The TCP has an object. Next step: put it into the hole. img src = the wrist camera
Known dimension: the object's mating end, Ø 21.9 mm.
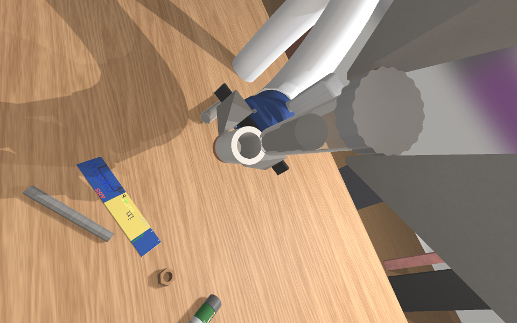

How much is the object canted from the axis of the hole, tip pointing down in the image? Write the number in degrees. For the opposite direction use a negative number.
2
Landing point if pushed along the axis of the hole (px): x=256, y=143
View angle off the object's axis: 20°
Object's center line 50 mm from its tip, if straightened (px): x=316, y=136
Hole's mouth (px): x=249, y=145
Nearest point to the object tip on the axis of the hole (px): x=264, y=143
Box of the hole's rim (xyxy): [237, 132, 261, 158]
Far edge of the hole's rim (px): x=261, y=144
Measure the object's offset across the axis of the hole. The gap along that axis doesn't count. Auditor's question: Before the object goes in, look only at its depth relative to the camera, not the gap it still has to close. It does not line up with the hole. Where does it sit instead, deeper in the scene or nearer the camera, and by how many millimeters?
Deeper in the scene, 7.1 mm
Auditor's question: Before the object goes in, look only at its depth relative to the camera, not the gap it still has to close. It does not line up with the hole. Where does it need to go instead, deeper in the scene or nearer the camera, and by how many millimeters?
Nearer the camera, 7.1 mm
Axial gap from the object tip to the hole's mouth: 27.5 mm
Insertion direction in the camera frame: [-0.44, -0.02, 0.90]
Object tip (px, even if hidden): x=272, y=141
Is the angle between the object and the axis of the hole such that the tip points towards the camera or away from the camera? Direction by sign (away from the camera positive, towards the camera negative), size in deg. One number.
10
